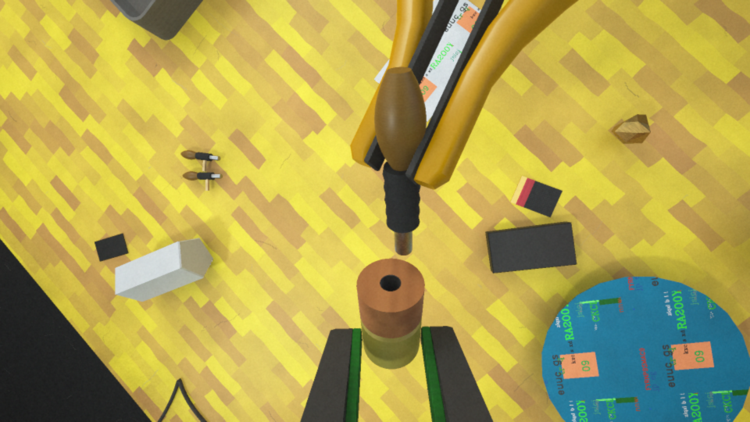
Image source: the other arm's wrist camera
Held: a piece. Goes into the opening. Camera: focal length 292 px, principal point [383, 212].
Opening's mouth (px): [390, 282]
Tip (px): [403, 249]
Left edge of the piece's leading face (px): [394, 249]
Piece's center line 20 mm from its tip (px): [401, 169]
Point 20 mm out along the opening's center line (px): [389, 205]
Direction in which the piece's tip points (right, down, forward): [0.06, 0.77, 0.63]
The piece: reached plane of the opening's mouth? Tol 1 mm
No
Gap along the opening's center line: 4.8 mm
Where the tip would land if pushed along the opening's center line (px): [403, 265]
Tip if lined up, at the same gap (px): [390, 267]
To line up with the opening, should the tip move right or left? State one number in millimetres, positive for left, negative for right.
2.8
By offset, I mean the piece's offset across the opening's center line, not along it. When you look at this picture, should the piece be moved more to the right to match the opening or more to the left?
left
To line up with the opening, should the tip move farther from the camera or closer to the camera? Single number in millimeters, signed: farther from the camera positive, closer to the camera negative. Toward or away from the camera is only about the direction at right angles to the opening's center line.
-5.2
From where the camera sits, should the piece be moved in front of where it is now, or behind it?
in front
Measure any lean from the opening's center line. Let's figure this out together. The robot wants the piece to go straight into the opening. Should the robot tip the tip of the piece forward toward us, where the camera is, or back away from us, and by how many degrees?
Forward toward us, 3 degrees.
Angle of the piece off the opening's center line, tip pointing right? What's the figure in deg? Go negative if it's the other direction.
2
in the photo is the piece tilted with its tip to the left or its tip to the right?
right
